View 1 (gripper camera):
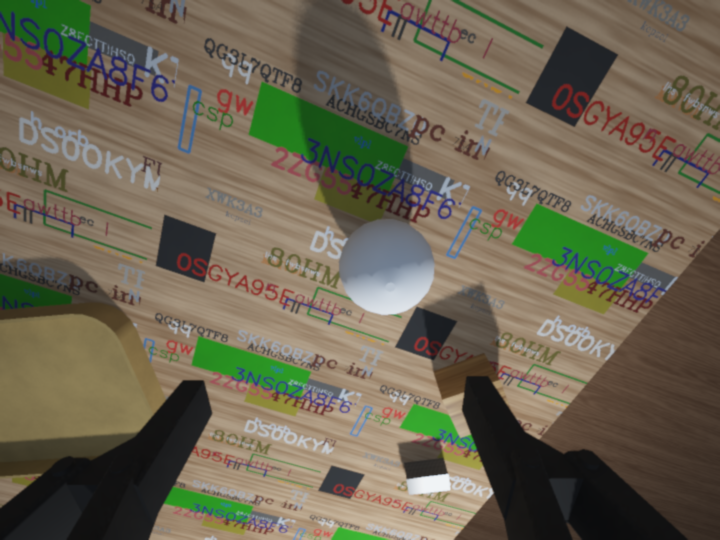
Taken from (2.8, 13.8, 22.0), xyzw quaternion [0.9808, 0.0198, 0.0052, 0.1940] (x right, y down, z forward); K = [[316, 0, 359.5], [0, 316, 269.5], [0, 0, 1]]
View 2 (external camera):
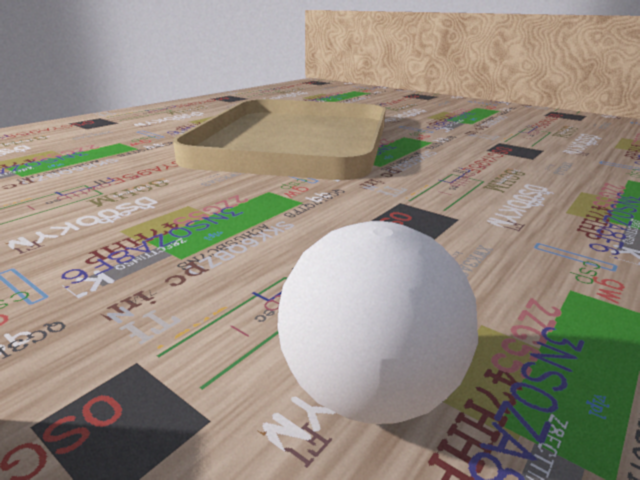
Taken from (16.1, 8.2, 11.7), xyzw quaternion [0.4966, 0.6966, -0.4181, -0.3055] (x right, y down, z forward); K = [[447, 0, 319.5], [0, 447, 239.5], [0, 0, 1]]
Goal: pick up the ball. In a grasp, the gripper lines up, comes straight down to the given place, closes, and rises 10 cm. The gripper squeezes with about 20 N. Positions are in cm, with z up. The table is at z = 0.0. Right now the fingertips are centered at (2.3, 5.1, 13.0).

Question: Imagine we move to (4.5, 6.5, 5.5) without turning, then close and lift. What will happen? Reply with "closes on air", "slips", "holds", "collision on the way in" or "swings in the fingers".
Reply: slips

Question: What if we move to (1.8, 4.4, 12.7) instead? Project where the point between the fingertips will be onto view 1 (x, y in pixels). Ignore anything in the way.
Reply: (322, 402)

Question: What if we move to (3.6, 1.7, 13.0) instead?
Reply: (365, 460)

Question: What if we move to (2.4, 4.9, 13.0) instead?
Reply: (338, 399)

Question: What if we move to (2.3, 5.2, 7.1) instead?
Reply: (343, 311)

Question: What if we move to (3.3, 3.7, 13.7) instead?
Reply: (362, 439)

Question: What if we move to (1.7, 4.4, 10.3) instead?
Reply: (326, 362)

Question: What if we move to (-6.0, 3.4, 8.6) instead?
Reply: (180, 352)

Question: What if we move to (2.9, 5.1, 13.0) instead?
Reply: (351, 396)
